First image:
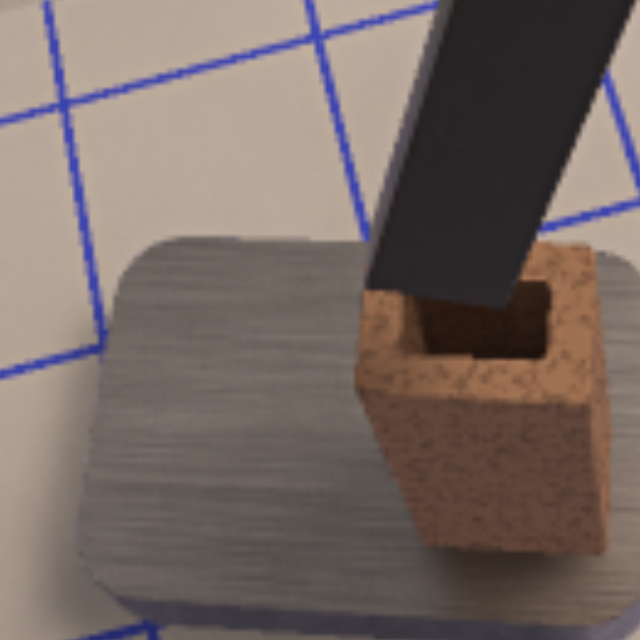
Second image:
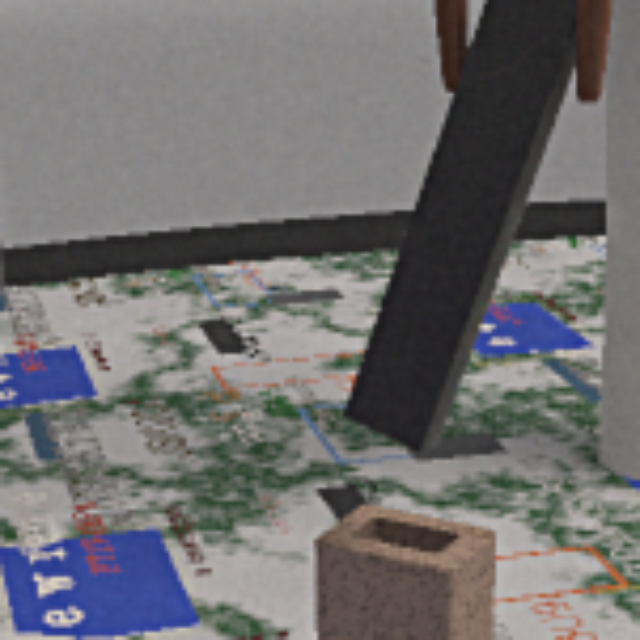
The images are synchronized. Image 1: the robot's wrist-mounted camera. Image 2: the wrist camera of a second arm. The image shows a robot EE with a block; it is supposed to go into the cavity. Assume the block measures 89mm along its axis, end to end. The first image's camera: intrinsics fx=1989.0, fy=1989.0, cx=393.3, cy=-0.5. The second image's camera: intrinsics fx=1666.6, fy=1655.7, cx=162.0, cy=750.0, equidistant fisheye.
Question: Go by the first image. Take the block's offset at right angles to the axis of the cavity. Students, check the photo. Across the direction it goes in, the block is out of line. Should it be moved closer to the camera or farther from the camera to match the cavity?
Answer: Farther
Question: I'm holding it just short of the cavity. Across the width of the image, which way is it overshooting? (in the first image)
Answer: To the left.
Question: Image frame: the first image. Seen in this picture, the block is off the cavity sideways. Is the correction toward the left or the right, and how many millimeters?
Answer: Toward the right, 2.8 mm
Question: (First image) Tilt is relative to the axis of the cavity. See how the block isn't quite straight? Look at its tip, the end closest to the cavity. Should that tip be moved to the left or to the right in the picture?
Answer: Right
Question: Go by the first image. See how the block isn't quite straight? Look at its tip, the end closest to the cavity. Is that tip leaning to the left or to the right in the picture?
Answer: Left
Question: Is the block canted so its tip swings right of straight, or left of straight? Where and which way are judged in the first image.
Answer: Left
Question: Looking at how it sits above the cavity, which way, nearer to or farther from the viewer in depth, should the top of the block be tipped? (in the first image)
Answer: Toward the viewer
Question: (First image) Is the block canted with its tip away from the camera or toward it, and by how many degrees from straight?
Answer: Tip toward the camera, 5.8°
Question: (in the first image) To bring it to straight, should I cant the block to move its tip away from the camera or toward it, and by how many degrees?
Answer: Tip away from the camera, 5.8°
